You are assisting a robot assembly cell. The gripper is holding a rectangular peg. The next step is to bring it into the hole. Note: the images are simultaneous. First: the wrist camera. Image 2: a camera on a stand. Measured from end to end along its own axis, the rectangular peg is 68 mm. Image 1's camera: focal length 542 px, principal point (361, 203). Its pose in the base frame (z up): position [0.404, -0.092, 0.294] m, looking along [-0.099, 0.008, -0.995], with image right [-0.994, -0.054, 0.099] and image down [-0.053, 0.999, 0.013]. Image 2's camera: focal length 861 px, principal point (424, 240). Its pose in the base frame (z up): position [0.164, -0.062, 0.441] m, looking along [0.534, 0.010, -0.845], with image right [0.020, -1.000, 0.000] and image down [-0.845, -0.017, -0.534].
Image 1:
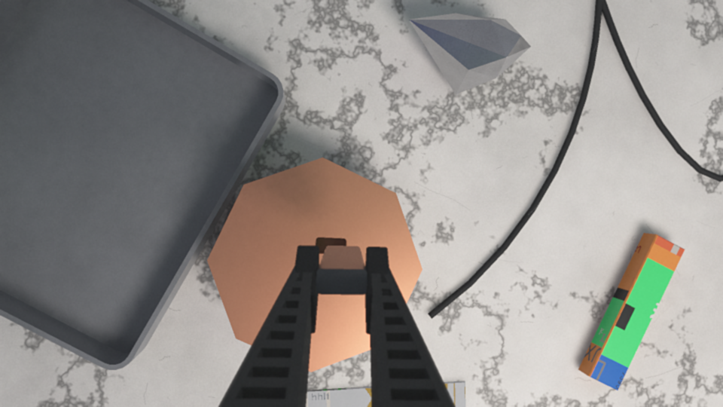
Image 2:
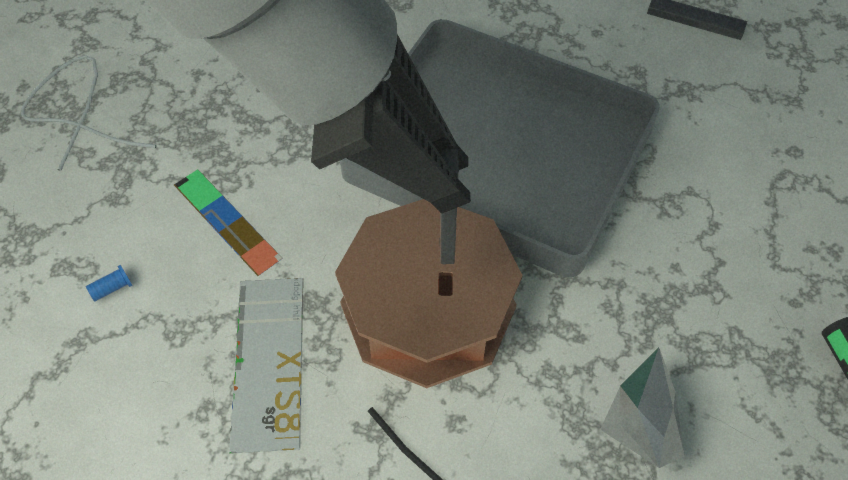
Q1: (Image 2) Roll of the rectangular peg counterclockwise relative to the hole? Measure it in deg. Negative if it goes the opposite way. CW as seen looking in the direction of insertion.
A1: 2
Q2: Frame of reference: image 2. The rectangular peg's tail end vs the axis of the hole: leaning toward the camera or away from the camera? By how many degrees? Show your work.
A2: If it were straight, the rectangular peg would be seen about 31° from end-on
It's seen about 35° from end-on
Its tail end leans 35 - 31 = 4° away from the camera, so its tip points toward the camera
Answer: 4° away
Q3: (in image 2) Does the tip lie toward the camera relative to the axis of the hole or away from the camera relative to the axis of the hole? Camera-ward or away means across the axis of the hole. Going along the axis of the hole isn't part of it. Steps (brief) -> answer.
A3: Tip at (447, 252), hole at (445, 283)
Gap along the axis ≈ 37.4 mm
Pushed straight in, it lands at (445, 289)
Its miss has a component of 5.4 px toward the camera
Scale that way ≈ 1.63 px/mm
Offset = 5.4 / 1.63 = 3.3 mm
Answer: toward
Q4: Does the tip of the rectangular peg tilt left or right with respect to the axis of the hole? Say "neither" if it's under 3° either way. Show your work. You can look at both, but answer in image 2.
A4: Tip at (447, 252)
50 mm back along its center line: (449, 188)
If it were straight, that would be at (449, 194)
The difference has a component of 0.9 px left
At about 2.22 px/mm, that's 0.9 / 2.22 = 0.4 mm
Its tail end leans asin(0.4 / 50) = 0° that way
Answer: neither
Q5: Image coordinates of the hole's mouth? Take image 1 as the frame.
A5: (330, 245)
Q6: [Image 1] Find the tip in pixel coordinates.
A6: (343, 254)
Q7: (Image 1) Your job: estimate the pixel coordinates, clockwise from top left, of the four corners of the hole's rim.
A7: (316, 237), (346, 238), (345, 254), (315, 253)
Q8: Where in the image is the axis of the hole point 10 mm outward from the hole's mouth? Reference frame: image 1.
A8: (331, 247)
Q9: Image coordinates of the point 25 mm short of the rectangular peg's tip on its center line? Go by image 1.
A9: (342, 262)
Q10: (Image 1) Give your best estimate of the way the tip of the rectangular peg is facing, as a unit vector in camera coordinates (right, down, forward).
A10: [-0.03, -0.02, 1.00]
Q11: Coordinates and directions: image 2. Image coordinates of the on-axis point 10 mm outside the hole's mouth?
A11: (446, 274)
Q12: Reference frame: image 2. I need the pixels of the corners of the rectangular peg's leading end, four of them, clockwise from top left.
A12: (439, 241), (454, 241), (454, 264), (440, 264)
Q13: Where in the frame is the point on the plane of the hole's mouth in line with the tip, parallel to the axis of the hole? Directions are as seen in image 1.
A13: (337, 246)
